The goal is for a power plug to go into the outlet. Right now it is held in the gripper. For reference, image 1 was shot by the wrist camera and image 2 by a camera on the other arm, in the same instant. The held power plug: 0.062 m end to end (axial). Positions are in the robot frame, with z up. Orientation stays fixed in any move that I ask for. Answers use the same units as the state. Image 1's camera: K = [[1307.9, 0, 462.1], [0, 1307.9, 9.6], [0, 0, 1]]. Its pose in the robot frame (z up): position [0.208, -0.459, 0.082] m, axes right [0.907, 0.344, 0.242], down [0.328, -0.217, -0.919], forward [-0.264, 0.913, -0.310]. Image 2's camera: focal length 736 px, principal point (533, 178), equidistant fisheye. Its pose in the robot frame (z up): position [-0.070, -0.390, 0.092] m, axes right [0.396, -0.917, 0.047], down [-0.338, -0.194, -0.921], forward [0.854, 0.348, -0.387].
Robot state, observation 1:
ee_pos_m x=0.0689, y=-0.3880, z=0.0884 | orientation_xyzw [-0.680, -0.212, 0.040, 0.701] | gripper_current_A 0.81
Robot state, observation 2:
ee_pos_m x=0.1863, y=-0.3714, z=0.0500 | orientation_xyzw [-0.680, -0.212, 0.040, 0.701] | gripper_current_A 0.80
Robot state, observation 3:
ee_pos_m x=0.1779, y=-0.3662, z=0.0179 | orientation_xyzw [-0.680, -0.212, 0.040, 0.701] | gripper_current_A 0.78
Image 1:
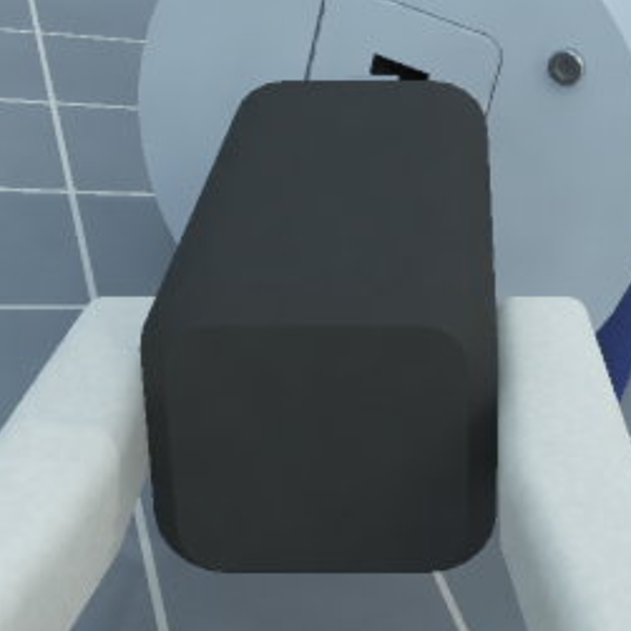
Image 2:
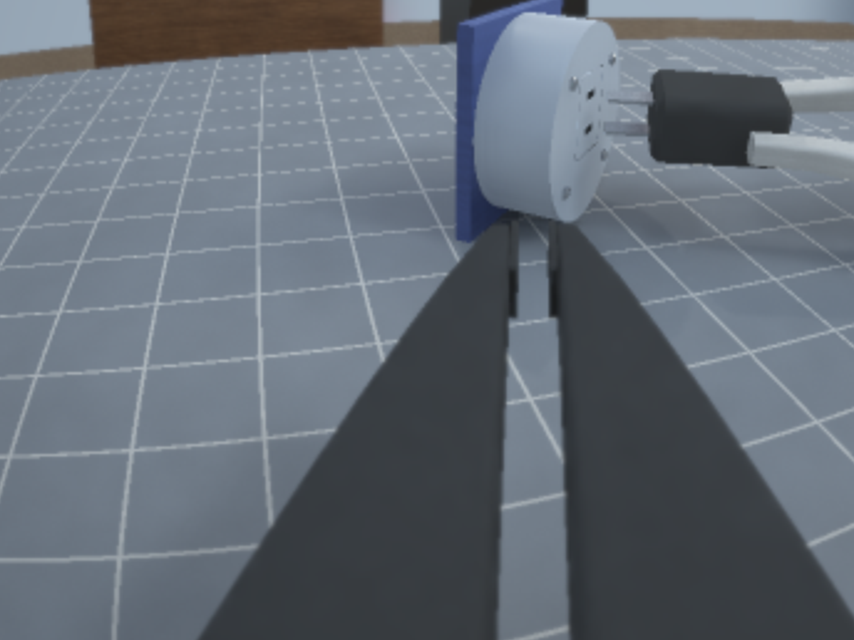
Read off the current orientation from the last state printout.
[-0.680, -0.212, 0.040, 0.701]

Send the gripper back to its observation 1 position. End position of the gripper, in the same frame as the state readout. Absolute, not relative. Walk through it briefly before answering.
Now at x=0.1779, y=-0.3662, z=0.0179
Move by x=-0.1090, y=-0.0218, z=0.0705
x: 0.1779 - 0.1090 = 0.0689
y: -0.3662 - 0.0218 = -0.3880
z: 0.0179 + 0.0705 = 0.0884
=> x=0.0689, y=-0.3880, z=0.0884
